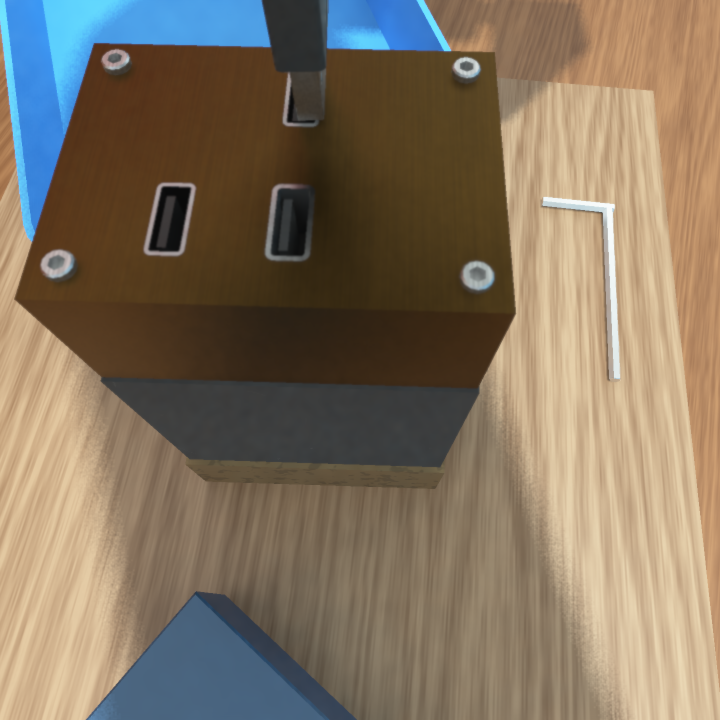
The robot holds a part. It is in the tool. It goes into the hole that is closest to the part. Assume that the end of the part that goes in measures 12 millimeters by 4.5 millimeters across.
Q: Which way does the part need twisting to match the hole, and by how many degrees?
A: Clockwise, 2°
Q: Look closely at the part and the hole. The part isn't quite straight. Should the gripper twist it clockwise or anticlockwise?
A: clockwise
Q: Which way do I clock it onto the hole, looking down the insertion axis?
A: Clockwise
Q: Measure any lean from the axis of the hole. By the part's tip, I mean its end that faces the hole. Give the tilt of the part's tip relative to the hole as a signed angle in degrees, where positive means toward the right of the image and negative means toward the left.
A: +2°
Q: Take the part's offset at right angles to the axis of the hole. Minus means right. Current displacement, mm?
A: -1.5 mm
